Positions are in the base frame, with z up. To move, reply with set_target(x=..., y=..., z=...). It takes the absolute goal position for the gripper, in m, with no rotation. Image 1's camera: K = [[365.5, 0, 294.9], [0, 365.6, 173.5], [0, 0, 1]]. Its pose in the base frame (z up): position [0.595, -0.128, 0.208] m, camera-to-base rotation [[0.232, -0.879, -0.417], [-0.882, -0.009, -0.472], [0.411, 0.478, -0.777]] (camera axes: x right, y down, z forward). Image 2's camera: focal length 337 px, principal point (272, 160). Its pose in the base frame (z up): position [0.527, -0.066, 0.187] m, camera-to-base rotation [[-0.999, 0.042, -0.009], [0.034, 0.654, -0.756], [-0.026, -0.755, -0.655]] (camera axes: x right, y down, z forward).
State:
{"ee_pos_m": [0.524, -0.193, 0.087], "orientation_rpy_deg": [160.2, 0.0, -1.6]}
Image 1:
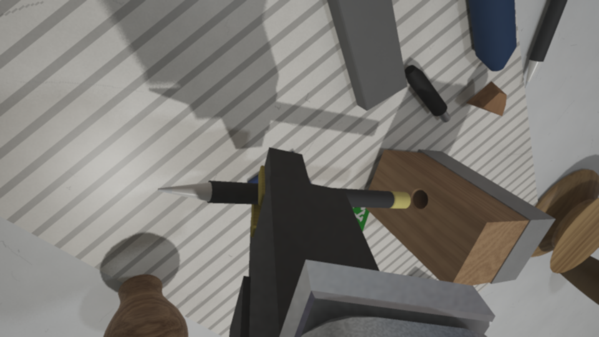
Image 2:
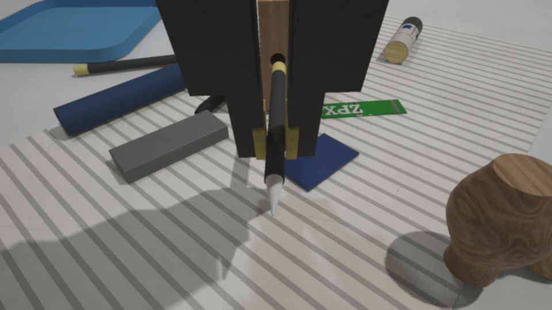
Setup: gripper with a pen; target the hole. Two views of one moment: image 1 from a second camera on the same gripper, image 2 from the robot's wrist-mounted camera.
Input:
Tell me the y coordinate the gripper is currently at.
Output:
-0.193 m
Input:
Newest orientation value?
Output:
[160.2, 0.0, -1.6]
